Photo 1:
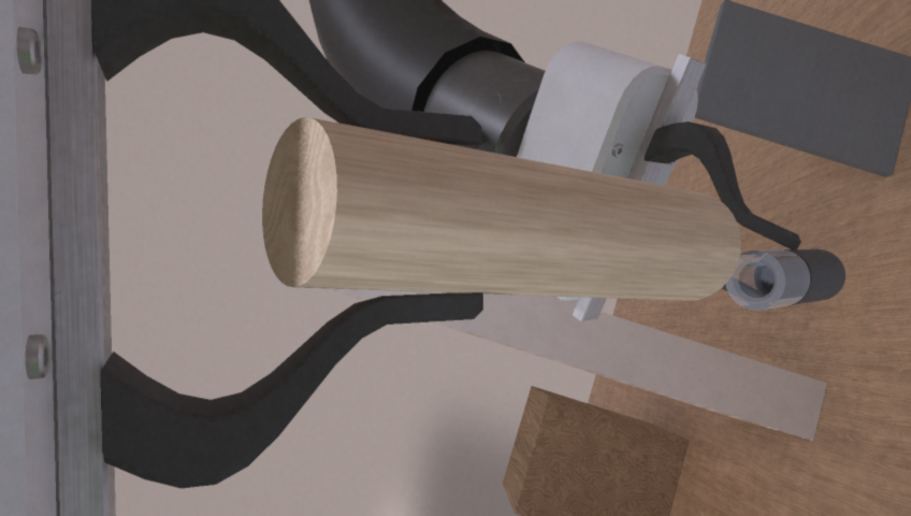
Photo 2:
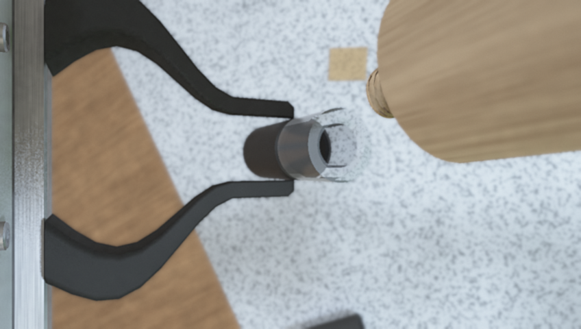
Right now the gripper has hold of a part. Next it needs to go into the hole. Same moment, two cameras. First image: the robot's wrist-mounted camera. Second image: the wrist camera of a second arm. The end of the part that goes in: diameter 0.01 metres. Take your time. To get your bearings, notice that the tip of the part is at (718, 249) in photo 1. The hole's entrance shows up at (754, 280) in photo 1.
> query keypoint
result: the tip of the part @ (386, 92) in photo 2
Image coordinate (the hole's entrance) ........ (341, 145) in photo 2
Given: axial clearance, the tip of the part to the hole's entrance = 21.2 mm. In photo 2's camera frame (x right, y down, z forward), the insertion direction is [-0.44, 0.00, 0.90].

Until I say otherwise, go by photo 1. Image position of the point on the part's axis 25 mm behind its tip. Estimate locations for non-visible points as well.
(667, 244)
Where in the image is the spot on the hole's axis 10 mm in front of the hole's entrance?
(737, 281)
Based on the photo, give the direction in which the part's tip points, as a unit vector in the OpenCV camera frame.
[0.77, 0.04, 0.63]
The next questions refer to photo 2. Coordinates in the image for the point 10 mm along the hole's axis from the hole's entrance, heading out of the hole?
(367, 142)
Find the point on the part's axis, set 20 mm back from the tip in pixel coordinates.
(479, 58)
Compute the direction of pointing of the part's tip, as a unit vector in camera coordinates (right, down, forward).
[-0.41, 0.06, 0.91]
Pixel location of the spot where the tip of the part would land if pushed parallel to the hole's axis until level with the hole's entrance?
(326, 108)
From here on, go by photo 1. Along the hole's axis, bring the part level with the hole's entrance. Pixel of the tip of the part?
(755, 249)
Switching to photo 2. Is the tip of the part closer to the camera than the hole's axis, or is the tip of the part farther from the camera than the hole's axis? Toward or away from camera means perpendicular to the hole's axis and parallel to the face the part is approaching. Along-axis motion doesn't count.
closer
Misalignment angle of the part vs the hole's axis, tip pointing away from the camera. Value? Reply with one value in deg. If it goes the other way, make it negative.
+0.9
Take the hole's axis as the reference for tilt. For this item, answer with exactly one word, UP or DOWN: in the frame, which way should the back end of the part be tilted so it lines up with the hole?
DOWN
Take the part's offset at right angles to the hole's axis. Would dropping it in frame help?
Yes
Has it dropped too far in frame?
No
